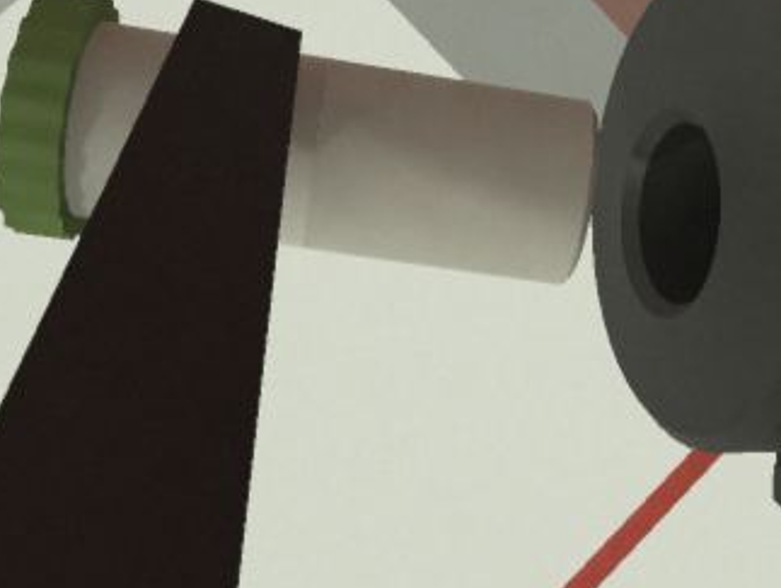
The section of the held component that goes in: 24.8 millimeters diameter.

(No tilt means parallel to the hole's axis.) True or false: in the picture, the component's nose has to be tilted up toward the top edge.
True
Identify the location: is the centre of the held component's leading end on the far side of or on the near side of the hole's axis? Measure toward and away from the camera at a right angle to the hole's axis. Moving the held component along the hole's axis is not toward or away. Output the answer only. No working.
Near side
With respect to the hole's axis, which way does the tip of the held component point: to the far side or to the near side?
Near side
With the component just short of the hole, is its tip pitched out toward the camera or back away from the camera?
Out toward the camera
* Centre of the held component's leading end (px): [579, 193]
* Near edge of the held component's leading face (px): [594, 192]
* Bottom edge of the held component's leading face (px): [567, 276]
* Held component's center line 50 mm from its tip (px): [196, 135]
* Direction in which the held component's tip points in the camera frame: [0.98, 0.15, 0.13]
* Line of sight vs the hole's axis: 62 degrees
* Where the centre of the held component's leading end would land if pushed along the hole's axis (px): [679, 199]
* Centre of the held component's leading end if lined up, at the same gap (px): [569, 207]
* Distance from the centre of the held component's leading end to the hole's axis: 3.9 mm
